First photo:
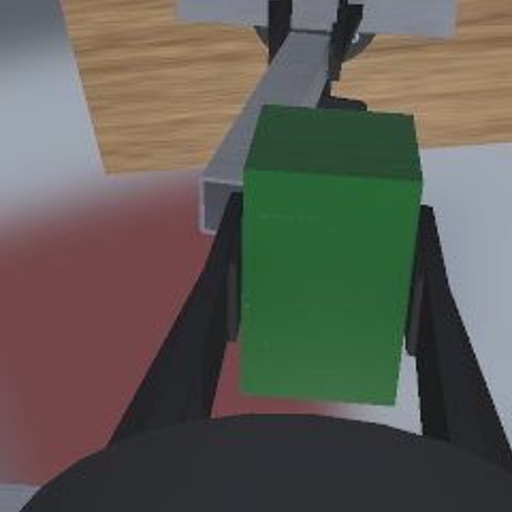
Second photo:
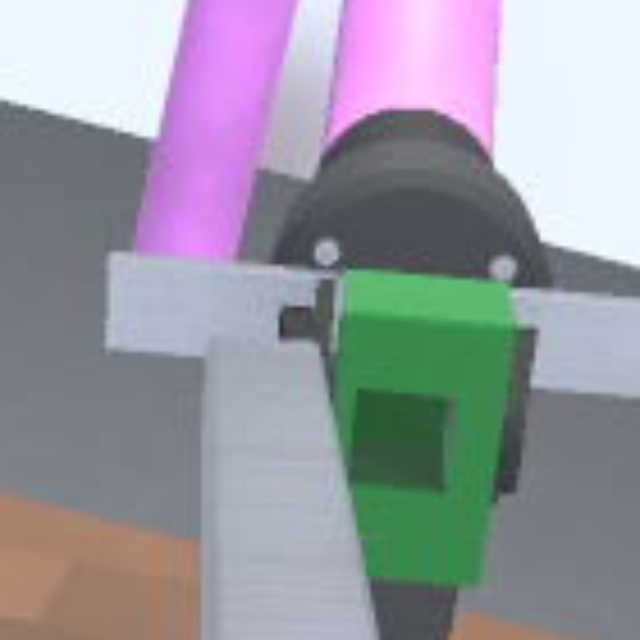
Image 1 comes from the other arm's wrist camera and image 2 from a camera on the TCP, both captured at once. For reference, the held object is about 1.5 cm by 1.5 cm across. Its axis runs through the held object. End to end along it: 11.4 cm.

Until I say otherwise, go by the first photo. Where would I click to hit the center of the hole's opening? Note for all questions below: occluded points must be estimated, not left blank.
(320, 222)

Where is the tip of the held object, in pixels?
(231, 208)

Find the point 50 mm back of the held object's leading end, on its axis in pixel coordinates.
(273, 124)

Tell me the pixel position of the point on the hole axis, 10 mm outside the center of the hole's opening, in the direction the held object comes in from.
(322, 197)

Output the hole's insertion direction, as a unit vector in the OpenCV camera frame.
[-0.06, 0.44, -0.89]

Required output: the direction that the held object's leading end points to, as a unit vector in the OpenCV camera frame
[-0.16, 0.44, -0.88]

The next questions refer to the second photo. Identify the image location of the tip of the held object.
(259, 392)

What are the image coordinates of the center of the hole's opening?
(401, 441)

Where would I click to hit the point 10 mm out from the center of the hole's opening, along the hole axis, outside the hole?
(401, 463)

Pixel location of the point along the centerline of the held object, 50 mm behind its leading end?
(273, 535)

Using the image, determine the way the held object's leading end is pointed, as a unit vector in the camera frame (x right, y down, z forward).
[-0.02, -0.46, 0.89]

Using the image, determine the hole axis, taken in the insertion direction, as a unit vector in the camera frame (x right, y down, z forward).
[0.08, -0.45, 0.89]

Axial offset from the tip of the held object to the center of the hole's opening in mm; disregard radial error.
29 mm

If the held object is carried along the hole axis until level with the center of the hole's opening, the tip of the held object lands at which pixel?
(273, 335)

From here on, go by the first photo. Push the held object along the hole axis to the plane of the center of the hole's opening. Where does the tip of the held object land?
(209, 279)

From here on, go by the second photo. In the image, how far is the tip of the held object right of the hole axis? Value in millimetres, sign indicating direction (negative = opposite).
-21

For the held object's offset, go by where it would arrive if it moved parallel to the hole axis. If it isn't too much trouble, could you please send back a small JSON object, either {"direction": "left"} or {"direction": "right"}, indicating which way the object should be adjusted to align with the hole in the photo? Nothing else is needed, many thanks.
{"direction": "right"}

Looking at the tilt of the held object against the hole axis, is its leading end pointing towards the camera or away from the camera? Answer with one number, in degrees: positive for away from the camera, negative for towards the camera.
0

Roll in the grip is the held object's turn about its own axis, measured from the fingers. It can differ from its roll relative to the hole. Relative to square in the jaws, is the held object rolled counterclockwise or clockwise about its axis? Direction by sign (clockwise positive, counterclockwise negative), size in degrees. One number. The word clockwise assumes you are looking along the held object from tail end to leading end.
0

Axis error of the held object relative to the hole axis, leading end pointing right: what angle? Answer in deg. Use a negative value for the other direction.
-6

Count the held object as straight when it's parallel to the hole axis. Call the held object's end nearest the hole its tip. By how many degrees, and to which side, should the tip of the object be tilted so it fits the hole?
6° to the right

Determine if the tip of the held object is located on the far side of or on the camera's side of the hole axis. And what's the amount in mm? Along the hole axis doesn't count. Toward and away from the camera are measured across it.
Camera's side, 15 mm

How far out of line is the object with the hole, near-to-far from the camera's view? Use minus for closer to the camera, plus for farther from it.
-15 mm

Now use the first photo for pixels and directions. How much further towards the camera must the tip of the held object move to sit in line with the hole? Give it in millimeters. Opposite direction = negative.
18

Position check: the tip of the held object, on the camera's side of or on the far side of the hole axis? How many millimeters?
Far side, 18 mm
